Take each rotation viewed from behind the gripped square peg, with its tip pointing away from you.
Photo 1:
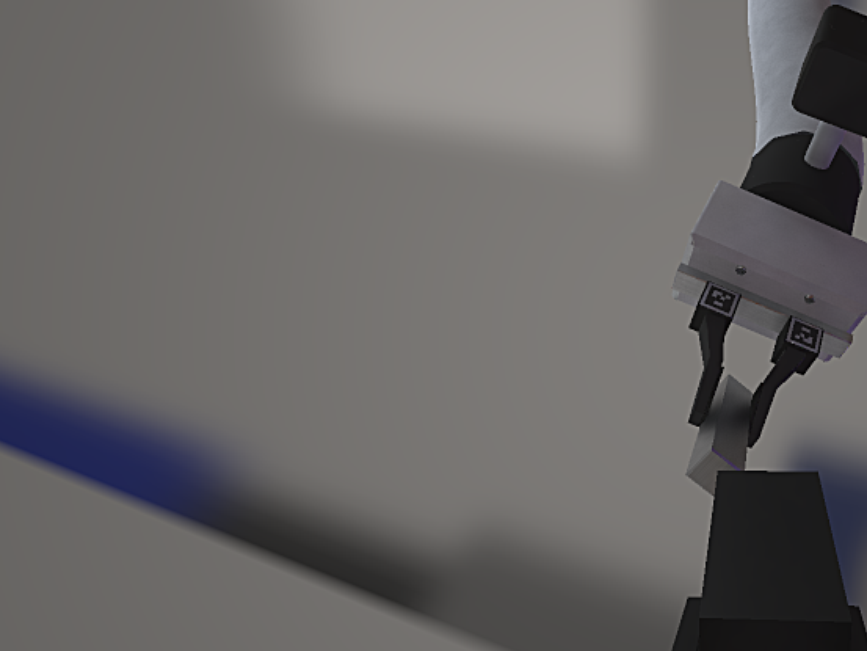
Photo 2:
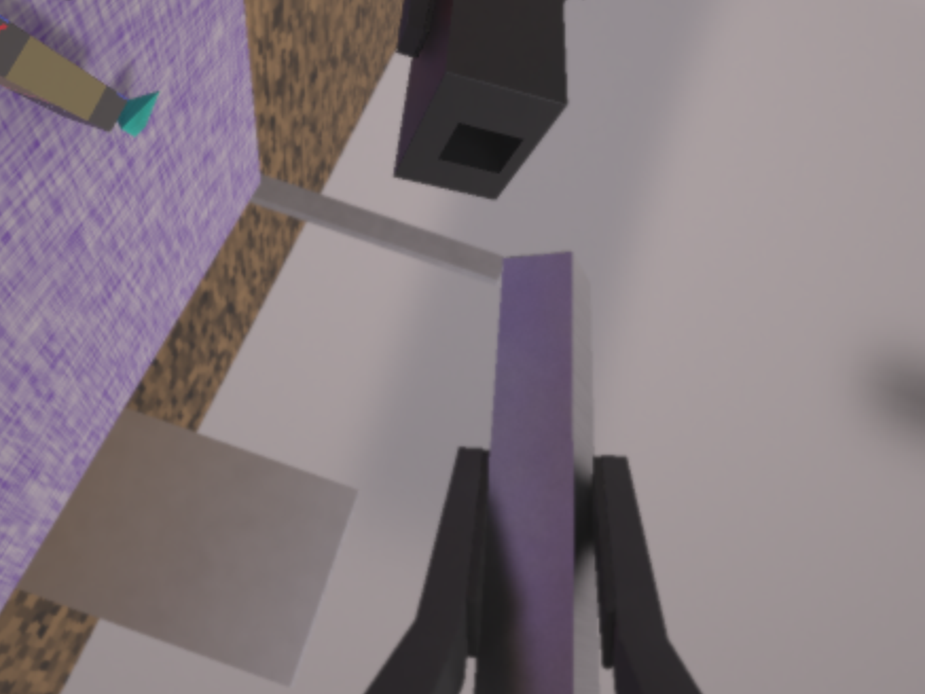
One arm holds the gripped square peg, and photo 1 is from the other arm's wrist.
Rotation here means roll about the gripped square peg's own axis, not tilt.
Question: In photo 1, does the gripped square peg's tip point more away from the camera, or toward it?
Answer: toward
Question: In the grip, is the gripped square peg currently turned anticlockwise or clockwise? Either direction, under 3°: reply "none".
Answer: anticlockwise
